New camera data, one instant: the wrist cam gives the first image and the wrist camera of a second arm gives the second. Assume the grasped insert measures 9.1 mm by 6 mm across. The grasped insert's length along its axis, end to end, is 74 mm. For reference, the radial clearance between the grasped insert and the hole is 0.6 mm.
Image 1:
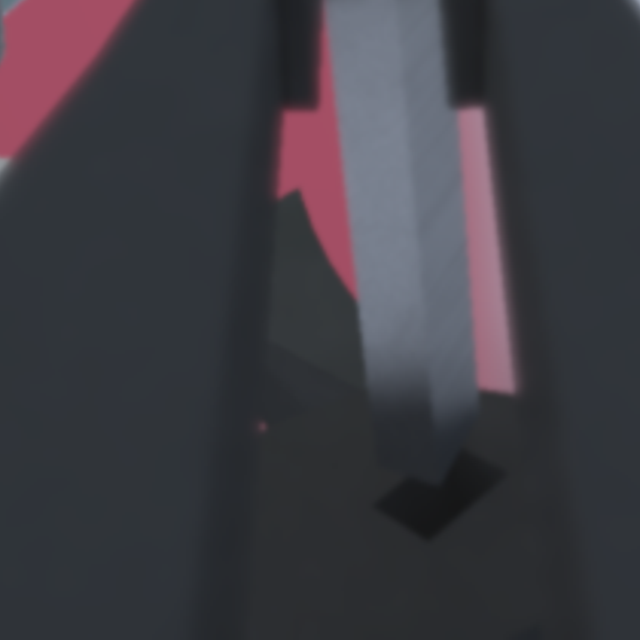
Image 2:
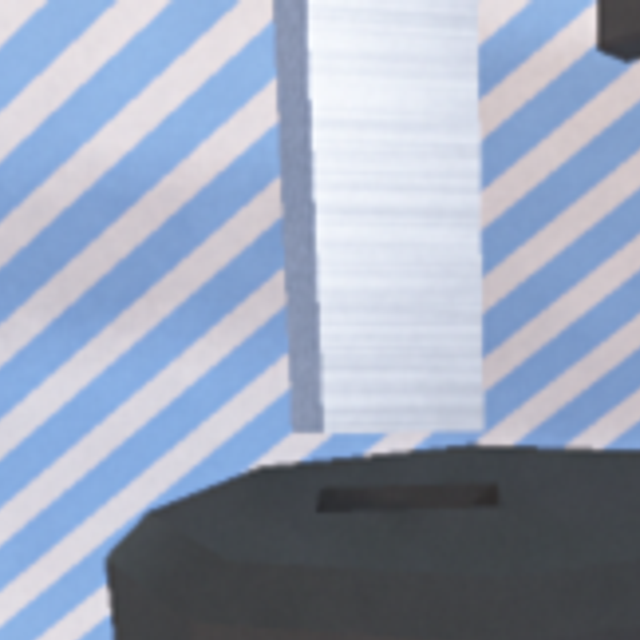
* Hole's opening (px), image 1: (440, 489)
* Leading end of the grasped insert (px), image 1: (429, 439)
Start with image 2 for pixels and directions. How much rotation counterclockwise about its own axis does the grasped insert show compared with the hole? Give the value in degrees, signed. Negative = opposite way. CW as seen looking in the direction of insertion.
19.6
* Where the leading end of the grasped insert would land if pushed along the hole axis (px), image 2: (389, 503)
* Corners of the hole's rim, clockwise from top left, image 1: (370, 506), (451, 441), (509, 473), (428, 542)
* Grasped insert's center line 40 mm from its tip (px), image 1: (393, 49)
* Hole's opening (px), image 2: (409, 497)
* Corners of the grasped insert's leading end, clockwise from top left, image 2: (291, 432), (444, 429), (483, 430), (324, 433)
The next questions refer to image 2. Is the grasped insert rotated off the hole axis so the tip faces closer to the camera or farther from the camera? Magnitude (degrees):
Closer, 8.0°
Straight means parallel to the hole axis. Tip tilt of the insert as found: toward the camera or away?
As found, the tip is tilted 8.0° toward the camera.
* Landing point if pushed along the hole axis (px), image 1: (436, 475)
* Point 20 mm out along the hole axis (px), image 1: (403, 295)
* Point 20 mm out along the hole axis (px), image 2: (393, 105)
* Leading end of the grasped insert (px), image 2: (386, 431)
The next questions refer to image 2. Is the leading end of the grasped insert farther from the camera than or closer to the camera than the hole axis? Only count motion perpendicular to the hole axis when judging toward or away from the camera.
Closer
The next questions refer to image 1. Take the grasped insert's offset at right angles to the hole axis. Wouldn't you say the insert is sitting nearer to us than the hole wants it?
No
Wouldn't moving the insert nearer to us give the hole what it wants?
Yes
